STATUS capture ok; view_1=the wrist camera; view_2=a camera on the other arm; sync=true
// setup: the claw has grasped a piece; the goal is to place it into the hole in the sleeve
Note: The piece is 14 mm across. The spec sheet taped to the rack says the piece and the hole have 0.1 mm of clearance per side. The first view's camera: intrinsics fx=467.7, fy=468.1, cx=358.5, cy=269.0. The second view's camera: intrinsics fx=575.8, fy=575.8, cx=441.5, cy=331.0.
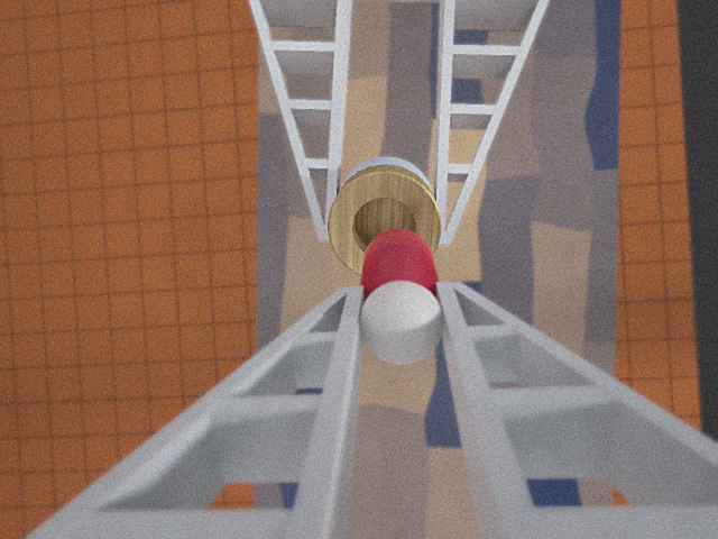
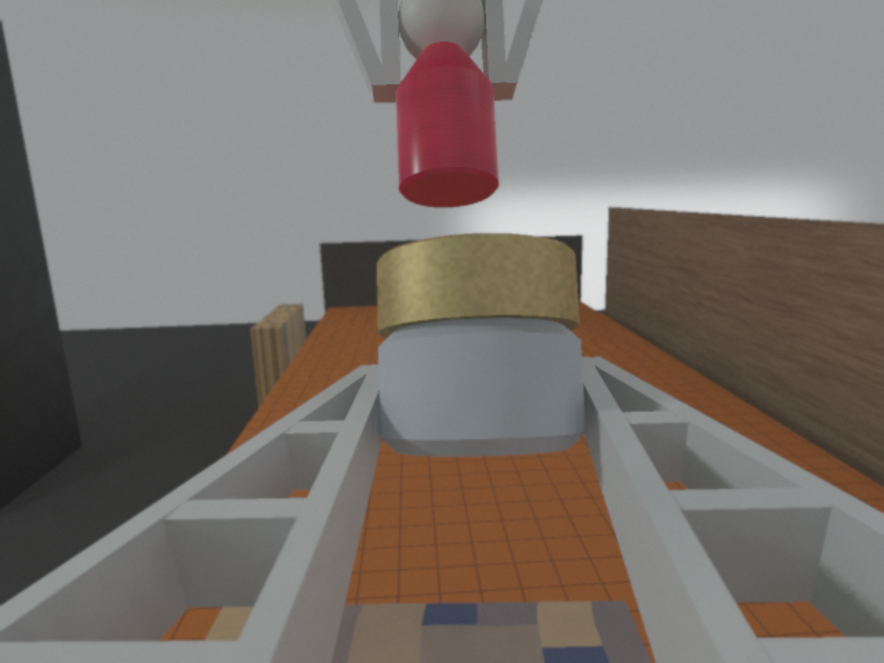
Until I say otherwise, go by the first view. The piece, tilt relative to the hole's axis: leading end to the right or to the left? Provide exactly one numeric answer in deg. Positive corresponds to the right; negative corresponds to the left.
-1
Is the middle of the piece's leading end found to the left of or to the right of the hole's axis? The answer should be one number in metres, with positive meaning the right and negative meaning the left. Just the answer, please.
0.0032
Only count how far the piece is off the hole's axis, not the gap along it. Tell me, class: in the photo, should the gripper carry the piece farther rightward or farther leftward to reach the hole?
It should carry it farther leftward.
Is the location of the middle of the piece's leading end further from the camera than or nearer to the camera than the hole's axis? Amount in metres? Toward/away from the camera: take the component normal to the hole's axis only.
0.0035 m further
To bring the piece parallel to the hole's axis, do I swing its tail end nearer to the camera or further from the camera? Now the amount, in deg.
0°
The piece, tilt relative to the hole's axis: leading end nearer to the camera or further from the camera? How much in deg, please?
0°
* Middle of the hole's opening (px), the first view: (384, 228)
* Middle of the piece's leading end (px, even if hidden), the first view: (398, 261)
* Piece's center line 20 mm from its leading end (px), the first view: (400, 305)
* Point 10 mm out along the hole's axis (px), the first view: (382, 243)
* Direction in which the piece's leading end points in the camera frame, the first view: [0.06, -0.37, 0.93]
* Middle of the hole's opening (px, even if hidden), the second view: (475, 261)
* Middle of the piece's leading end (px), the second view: (449, 191)
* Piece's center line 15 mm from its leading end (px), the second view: (444, 90)
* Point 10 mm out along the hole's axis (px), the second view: (472, 187)
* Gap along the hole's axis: 0.0109 m
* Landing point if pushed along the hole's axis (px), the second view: (451, 268)
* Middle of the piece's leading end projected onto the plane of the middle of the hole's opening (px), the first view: (397, 244)
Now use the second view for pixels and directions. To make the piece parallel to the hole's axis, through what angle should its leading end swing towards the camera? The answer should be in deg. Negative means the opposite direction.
0
